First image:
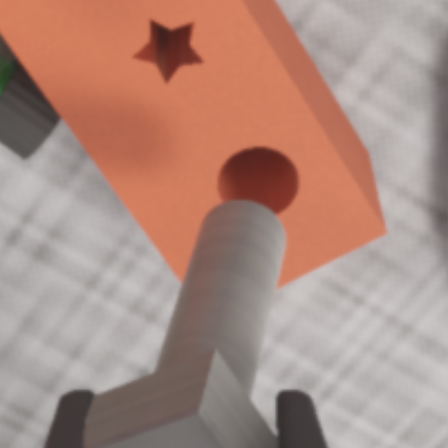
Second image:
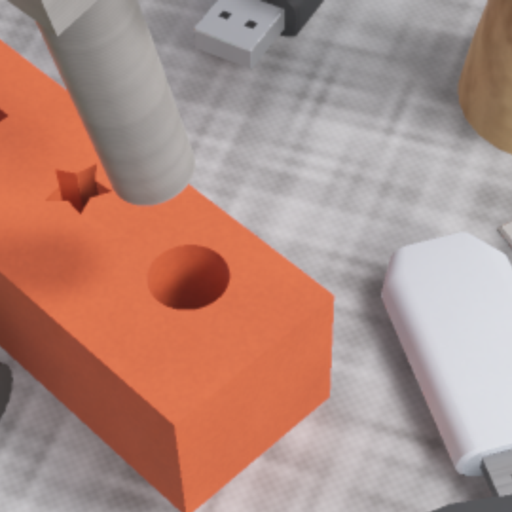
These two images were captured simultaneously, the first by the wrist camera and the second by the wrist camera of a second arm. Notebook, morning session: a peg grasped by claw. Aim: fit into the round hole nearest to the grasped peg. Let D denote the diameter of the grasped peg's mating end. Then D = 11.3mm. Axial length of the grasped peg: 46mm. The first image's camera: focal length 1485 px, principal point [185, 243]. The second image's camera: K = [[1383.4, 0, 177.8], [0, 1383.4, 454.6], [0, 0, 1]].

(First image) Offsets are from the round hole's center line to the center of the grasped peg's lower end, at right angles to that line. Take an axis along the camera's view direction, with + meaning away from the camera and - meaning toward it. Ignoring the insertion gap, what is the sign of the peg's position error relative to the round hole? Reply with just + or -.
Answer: -
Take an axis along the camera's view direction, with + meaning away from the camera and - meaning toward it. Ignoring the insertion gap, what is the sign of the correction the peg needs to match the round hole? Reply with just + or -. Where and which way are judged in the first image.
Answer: +
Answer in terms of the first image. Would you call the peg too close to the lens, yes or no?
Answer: Yes
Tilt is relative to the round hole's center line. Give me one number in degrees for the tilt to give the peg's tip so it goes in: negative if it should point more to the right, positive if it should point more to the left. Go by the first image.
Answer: +11°
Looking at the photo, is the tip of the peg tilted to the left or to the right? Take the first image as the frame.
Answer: To the right.
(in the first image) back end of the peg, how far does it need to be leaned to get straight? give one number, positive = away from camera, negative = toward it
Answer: -2°
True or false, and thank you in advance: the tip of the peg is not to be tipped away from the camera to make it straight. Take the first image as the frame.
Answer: False
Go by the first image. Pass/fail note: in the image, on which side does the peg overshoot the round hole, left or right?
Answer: Left
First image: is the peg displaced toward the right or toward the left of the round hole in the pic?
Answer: toward the left
